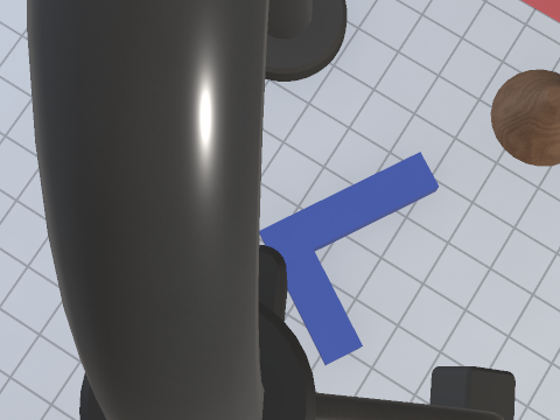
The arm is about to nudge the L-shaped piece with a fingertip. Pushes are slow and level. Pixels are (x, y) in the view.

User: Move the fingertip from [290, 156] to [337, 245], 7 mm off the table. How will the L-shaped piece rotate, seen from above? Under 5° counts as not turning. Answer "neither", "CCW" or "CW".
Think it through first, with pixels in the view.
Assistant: In the view, it goes mostly down.
The center of mass is at [338, 246].
The push's line passes through the center of mass.
Pushing down, through the center of mass, slides it with almost no turn.
Answer: neither
